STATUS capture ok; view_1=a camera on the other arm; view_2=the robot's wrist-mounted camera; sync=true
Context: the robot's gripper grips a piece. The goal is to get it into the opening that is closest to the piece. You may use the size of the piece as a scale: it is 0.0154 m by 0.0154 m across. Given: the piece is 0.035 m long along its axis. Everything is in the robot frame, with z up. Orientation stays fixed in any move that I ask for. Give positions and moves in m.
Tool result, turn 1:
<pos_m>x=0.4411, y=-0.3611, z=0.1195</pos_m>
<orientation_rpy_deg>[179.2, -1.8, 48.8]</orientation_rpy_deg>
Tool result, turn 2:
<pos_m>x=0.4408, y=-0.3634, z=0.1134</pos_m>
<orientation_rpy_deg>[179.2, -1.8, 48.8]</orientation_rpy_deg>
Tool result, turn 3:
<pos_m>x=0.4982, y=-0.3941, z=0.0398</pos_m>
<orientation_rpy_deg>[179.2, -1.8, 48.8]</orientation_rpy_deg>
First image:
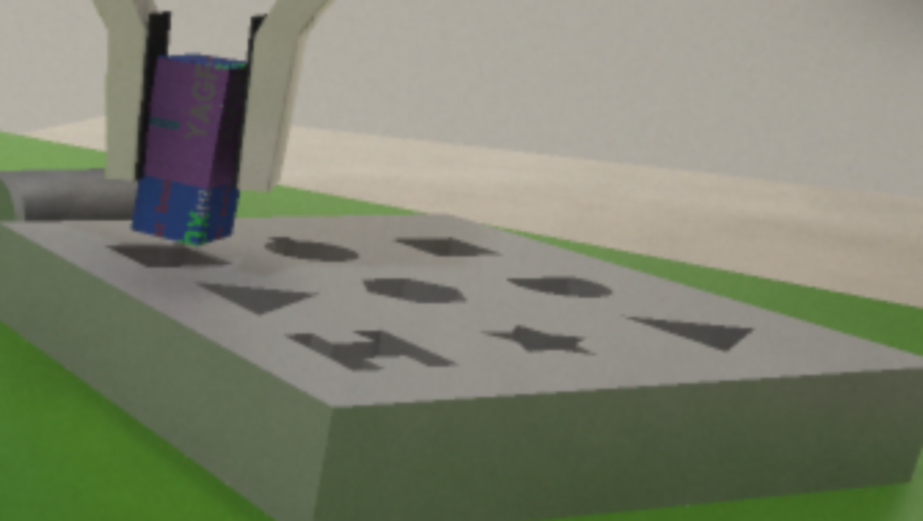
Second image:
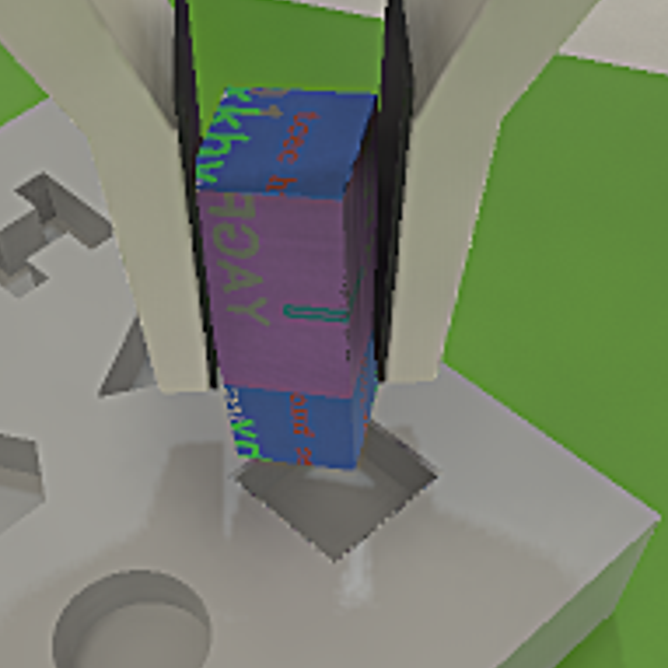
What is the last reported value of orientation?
[179.2, -1.8, 48.8]
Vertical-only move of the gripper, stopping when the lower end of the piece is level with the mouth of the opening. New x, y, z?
x=0.4982, y=-0.3941, z=0.0340
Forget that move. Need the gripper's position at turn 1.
x=0.4411, y=-0.3611, z=0.1195
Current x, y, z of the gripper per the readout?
x=0.4982, y=-0.3941, z=0.0398
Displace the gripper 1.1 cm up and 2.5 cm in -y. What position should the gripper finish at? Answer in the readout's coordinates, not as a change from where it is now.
x=0.4982, y=-0.4191, z=0.0508
